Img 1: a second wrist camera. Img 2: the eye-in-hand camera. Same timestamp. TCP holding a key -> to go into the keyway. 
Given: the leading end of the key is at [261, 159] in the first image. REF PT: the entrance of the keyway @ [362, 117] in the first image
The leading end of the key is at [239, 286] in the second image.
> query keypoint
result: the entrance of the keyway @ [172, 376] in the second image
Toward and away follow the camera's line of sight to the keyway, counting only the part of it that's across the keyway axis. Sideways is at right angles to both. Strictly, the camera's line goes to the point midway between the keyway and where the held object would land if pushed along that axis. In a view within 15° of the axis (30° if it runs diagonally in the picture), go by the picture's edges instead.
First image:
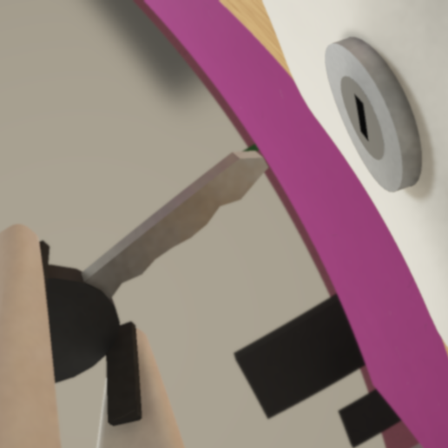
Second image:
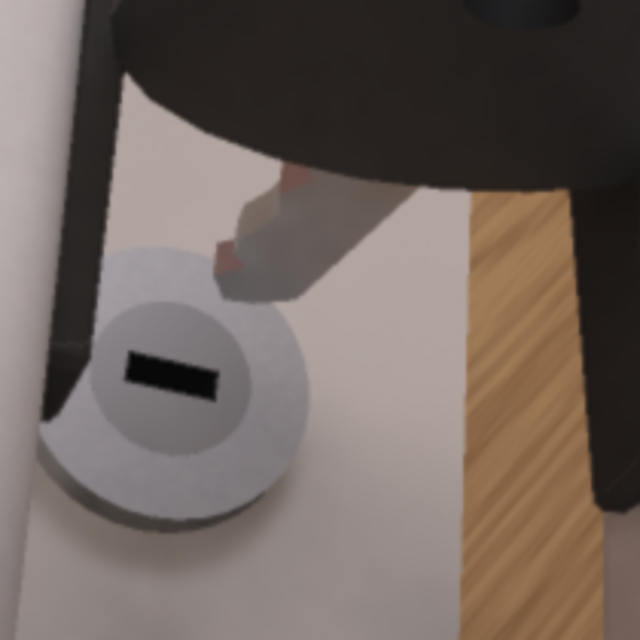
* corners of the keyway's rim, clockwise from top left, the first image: [354, 92], [363, 103], [369, 142], [360, 131]
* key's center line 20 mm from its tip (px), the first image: [154, 242]
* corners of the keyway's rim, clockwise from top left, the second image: [128, 350], [219, 371], [215, 402], [123, 381]
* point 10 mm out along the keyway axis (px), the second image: [210, 321]
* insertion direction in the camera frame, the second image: [-0.39, 0.48, 0.79]
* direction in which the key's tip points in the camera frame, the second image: [-0.28, 0.26, 0.93]
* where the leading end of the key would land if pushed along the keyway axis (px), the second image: [170, 383]
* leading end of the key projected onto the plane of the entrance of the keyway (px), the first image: [364, 120]

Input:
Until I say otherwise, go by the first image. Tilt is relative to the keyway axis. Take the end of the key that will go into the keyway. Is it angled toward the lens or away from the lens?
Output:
Away from the lens

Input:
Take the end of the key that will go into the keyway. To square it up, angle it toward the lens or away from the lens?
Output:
Toward the lens

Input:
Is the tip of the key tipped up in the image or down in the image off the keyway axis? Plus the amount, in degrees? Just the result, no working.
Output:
14° up

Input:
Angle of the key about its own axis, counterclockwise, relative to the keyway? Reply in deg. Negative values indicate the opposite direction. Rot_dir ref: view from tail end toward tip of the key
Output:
3

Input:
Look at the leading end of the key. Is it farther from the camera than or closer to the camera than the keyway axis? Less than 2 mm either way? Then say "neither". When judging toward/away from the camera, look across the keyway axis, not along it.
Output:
neither

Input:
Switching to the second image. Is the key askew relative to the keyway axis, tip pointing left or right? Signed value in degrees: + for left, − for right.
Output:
-6

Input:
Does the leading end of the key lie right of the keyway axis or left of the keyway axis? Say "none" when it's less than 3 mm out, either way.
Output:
none
